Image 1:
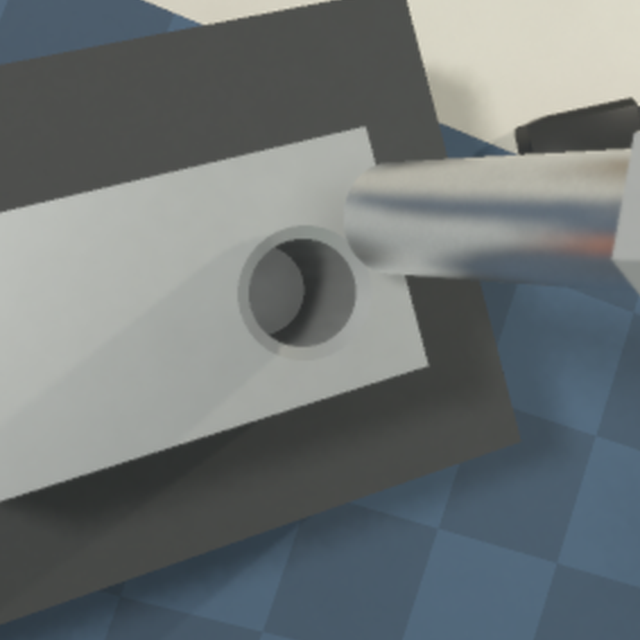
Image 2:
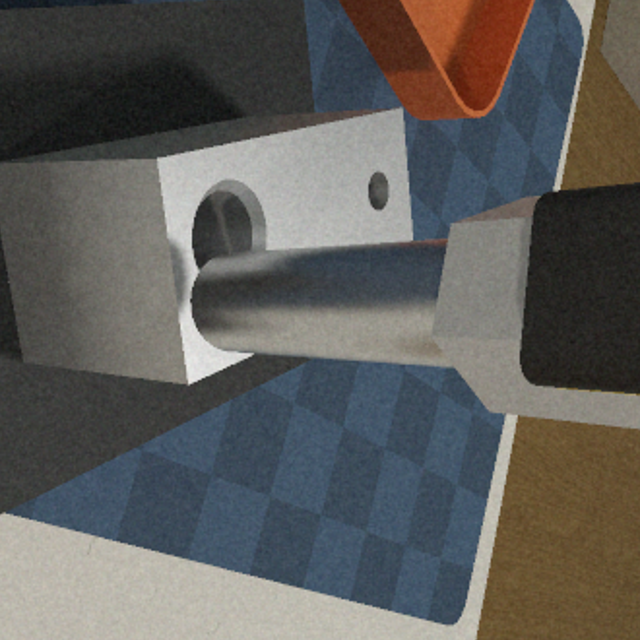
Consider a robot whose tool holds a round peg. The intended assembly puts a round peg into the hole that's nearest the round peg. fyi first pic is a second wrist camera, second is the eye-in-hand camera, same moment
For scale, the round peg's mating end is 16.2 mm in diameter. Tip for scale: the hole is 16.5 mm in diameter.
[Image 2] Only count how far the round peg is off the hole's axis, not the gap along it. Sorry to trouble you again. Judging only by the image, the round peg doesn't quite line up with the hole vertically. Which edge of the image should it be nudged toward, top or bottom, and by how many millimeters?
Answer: Top, 11.0 mm
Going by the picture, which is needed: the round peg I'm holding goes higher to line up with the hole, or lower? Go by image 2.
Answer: higher
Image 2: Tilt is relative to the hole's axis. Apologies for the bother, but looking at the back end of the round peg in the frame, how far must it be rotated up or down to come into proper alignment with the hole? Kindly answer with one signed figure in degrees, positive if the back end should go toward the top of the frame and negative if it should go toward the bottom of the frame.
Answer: -3°
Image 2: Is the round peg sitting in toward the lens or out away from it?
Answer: in
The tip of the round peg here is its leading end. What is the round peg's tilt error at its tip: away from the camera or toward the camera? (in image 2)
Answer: The tip is off by 17° away from the camera.
